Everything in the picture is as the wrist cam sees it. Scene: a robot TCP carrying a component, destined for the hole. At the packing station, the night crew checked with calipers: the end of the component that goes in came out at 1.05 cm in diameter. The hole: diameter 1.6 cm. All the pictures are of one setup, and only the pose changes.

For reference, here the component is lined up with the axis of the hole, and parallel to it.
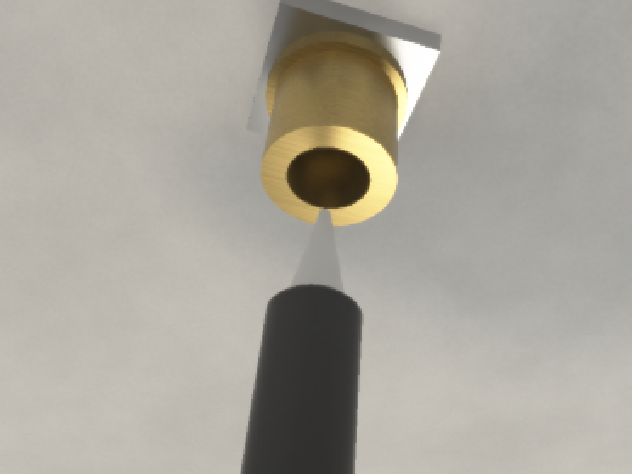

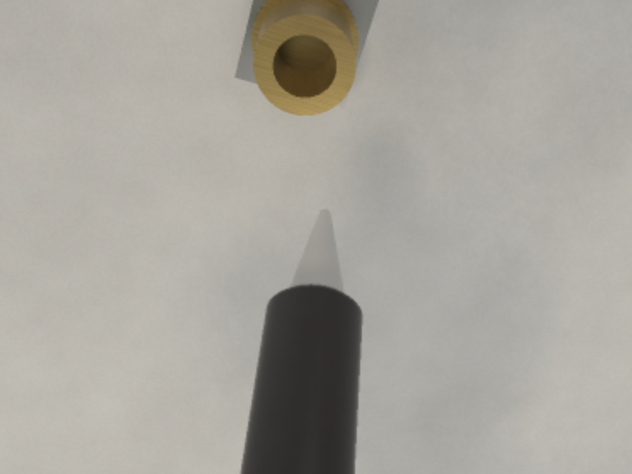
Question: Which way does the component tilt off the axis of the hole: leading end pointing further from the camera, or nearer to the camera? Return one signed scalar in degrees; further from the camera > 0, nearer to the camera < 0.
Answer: -18

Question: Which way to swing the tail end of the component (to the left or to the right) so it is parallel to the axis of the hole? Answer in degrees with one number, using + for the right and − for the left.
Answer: 5
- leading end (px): (325, 213)

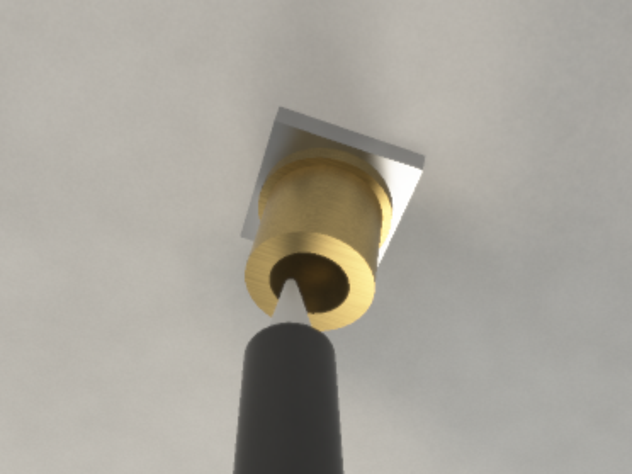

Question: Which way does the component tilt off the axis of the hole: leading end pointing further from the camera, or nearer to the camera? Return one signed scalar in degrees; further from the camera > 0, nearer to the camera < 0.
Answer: 9

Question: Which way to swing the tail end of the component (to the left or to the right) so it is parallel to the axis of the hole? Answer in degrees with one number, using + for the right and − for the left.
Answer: -8
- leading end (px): (290, 283)
